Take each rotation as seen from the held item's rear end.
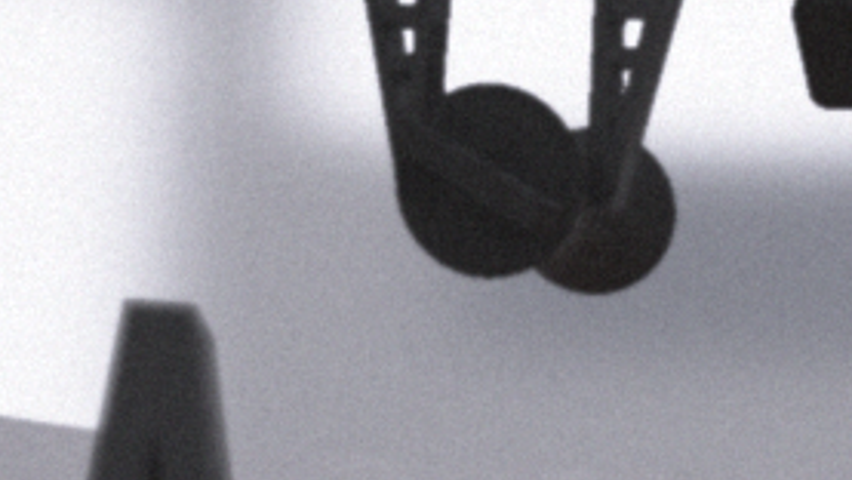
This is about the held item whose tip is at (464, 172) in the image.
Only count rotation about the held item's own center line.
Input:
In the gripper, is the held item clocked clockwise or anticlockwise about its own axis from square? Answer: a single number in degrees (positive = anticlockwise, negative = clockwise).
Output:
28

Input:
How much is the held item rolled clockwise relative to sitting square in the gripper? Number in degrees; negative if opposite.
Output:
-28
